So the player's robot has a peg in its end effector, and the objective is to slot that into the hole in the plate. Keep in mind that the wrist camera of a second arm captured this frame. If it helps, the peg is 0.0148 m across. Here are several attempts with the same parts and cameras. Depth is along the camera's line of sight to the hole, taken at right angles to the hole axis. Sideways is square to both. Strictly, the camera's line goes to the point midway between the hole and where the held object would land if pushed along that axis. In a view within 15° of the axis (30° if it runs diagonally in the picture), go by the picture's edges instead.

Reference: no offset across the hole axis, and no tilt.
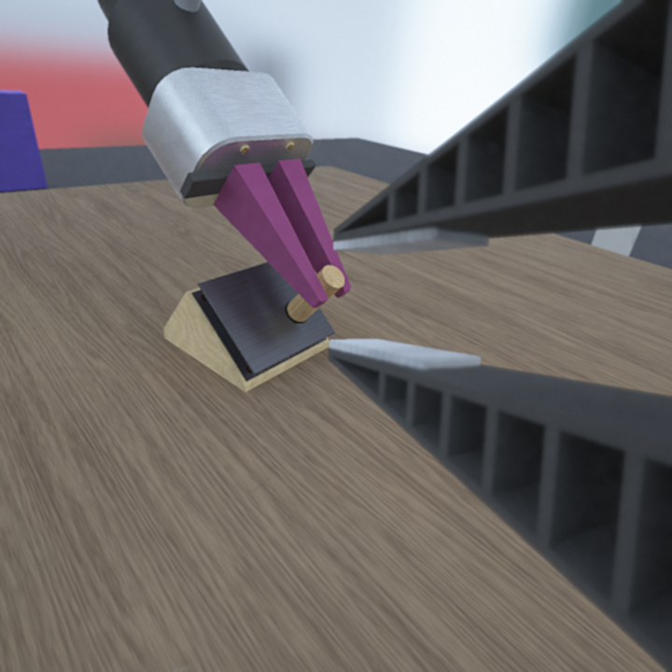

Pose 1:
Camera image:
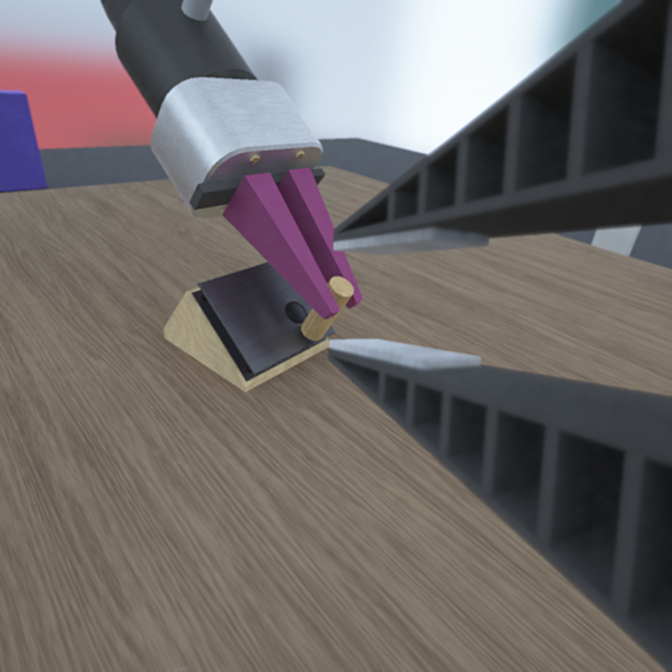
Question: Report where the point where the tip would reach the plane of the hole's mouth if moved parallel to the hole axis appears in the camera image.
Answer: (308, 334)

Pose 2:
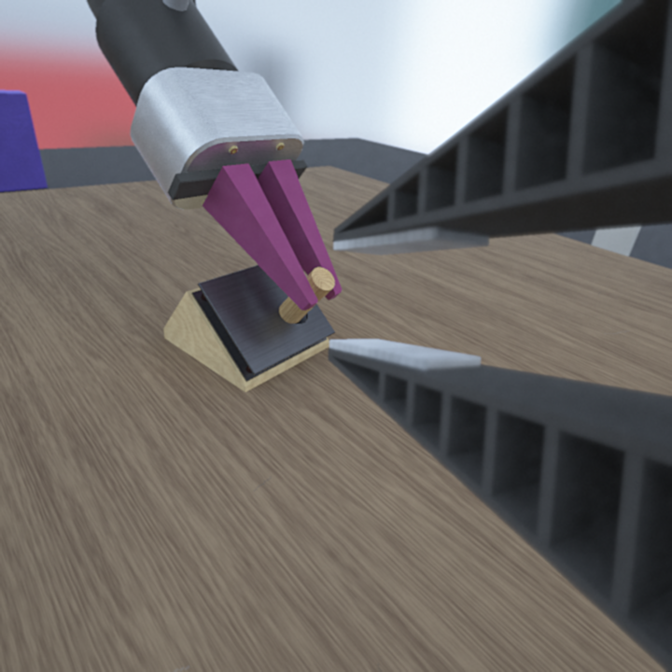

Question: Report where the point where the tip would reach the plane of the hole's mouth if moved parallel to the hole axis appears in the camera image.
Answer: (289, 313)
